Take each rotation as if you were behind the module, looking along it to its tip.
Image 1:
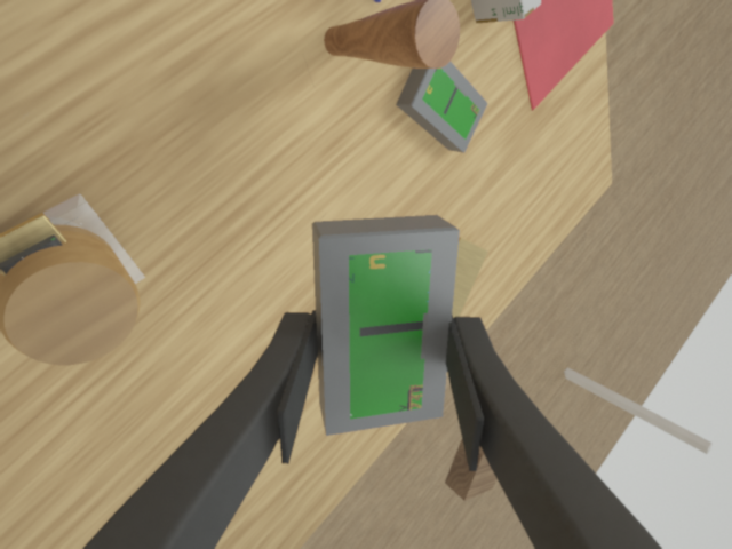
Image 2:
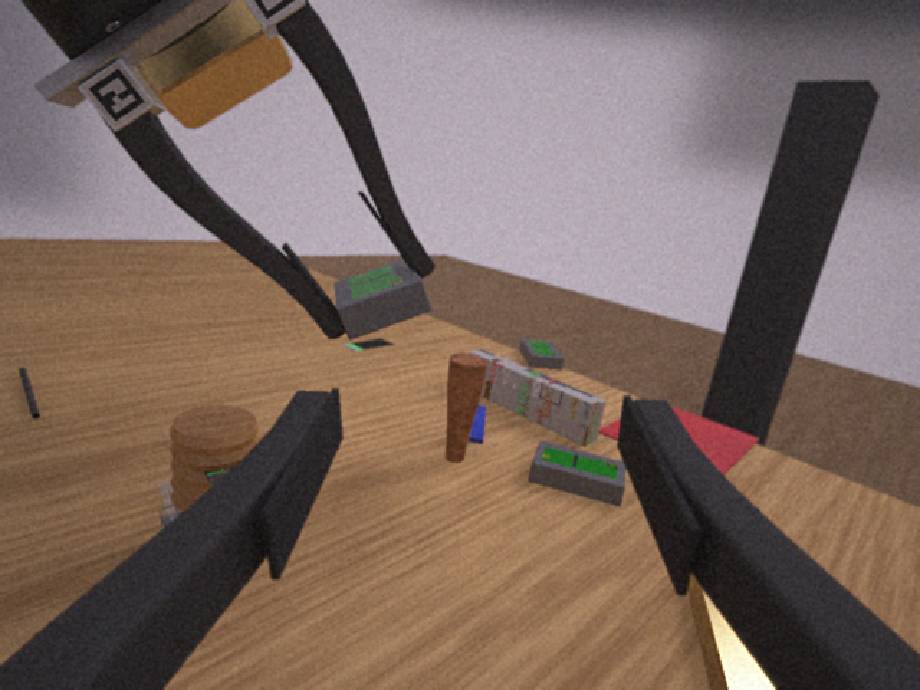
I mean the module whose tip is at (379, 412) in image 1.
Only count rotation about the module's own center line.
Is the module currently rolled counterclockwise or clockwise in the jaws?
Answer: counterclockwise
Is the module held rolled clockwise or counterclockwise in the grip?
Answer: counterclockwise
